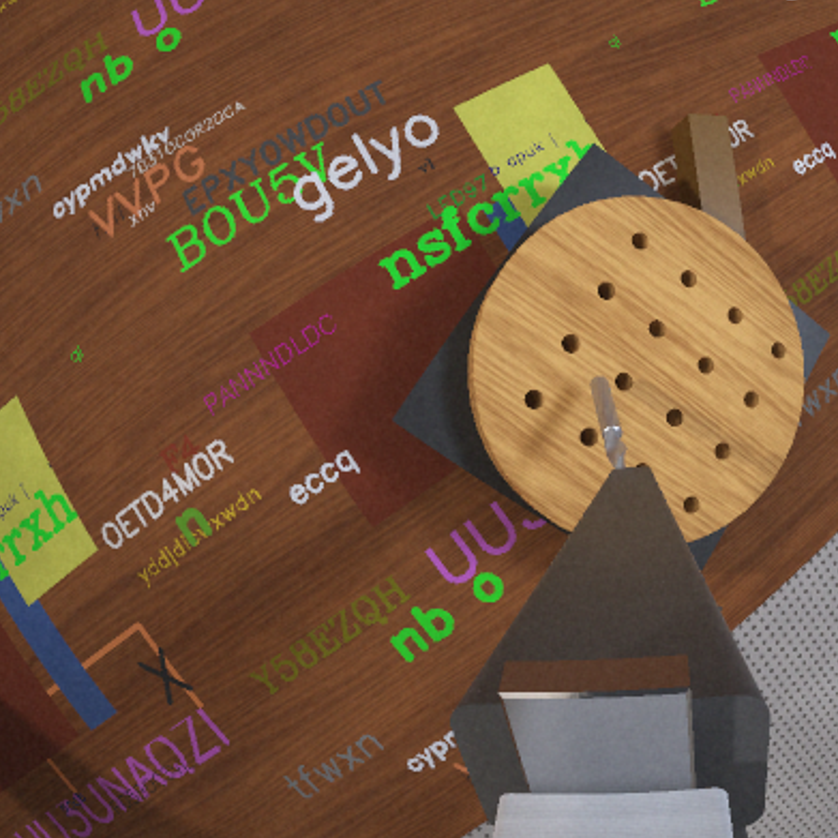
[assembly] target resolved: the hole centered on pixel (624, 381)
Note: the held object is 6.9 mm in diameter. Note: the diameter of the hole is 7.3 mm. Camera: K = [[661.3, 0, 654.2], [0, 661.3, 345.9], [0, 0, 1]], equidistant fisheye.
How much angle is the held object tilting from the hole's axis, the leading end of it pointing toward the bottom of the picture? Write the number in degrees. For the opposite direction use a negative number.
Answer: -35
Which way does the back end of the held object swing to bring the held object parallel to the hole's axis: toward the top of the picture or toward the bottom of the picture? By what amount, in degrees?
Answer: 35° up
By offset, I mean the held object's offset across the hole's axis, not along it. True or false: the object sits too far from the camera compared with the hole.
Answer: False
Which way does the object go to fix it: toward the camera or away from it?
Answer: Away from the camera, 14 mm.
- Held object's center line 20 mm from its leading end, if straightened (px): (616, 379)
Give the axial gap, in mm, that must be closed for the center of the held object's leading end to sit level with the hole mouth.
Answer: Hard to tell at this size: about 4 to 31 mm. A closer look would help.
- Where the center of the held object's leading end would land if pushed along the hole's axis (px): (589, 384)
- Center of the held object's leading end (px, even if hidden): (598, 382)
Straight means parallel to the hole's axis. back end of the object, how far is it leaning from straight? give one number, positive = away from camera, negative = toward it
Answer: -13°
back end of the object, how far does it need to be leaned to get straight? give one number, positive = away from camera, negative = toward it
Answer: +13°
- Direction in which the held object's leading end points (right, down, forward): [-0.21, -0.51, 0.83]
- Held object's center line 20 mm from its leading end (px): (607, 415)
